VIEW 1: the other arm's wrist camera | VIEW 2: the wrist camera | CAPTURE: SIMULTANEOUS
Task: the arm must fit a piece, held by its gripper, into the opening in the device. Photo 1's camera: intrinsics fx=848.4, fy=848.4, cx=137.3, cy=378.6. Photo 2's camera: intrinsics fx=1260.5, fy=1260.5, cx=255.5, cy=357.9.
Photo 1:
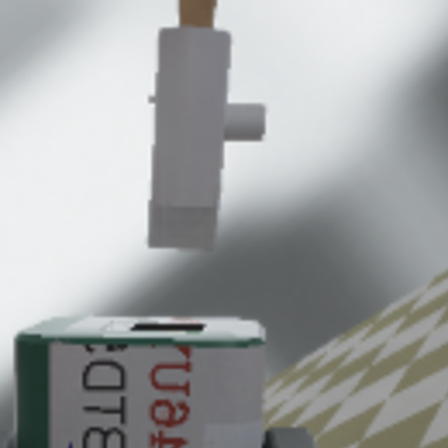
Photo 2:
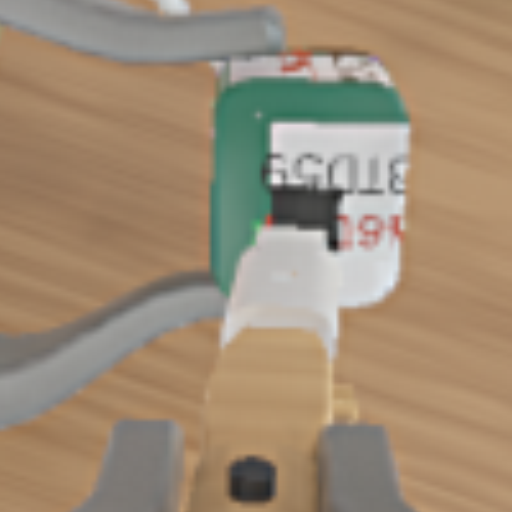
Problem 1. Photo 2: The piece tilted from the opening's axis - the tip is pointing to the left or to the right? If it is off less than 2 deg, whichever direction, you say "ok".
right
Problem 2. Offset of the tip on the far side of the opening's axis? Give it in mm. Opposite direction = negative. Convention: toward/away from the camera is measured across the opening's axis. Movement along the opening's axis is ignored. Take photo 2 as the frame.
1.8
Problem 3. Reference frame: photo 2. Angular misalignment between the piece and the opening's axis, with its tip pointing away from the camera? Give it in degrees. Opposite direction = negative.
-2
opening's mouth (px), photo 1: (168, 327)
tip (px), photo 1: (183, 245)
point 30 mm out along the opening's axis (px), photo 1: (171, 114)
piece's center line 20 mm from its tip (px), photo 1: (192, 96)
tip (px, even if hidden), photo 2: (291, 258)
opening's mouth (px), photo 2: (305, 219)
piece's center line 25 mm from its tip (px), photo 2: (280, 331)
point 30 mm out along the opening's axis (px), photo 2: (316, 288)
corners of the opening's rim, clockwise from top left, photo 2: (271, 184), (342, 186), (339, 253), (270, 252)
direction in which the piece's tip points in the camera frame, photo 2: [0.08, -0.44, 0.90]
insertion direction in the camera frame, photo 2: [-0.01, -0.39, 0.92]
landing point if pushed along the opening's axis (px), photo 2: (288, 233)
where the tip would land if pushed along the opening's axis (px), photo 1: (181, 329)
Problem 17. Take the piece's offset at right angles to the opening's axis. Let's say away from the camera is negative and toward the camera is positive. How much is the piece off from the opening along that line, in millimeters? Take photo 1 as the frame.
+2.7 mm
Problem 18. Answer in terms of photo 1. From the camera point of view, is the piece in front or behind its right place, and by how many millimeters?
In front, 2.7 mm
